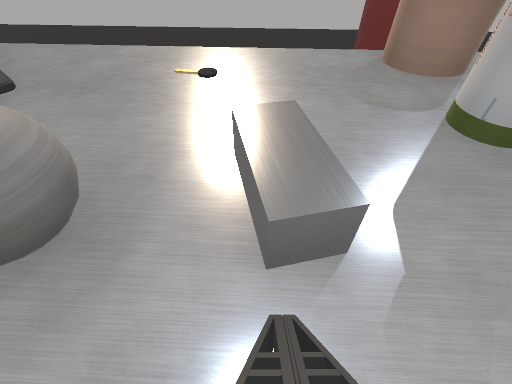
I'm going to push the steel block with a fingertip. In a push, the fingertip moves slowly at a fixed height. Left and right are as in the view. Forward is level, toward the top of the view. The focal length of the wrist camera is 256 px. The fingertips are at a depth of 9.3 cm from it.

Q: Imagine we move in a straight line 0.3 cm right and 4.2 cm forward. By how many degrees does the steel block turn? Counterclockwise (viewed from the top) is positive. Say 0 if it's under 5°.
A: 0

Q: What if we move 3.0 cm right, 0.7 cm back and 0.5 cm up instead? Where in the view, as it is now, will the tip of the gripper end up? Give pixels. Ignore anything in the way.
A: (375, 346)

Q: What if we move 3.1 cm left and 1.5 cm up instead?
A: (188, 314)
